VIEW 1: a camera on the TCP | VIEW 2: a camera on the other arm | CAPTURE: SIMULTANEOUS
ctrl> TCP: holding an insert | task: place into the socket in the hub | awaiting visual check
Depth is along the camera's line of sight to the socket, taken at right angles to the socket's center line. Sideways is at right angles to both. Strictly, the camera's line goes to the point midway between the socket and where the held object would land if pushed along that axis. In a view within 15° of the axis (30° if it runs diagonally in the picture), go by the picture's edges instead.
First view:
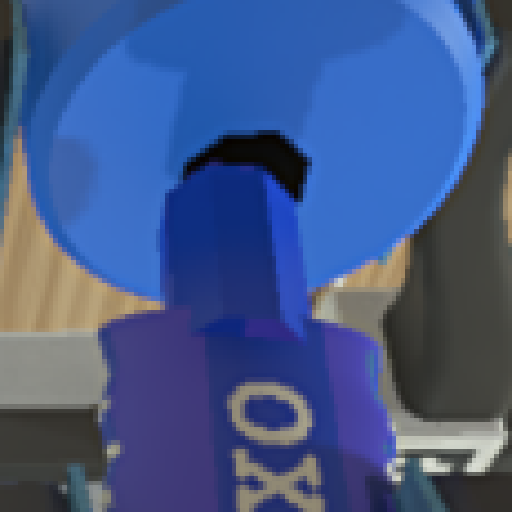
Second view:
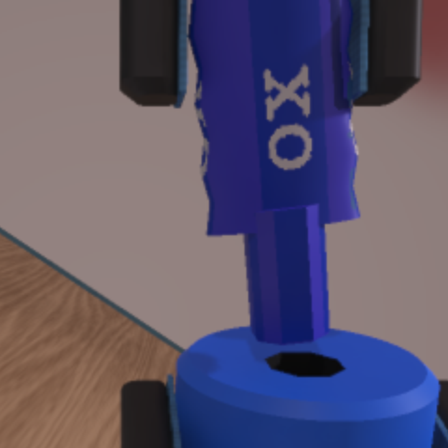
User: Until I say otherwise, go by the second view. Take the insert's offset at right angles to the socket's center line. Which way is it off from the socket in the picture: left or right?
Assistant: Left
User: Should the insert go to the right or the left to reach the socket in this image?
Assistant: The right
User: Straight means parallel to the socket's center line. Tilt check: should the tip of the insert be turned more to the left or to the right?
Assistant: left
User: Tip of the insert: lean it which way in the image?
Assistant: Left
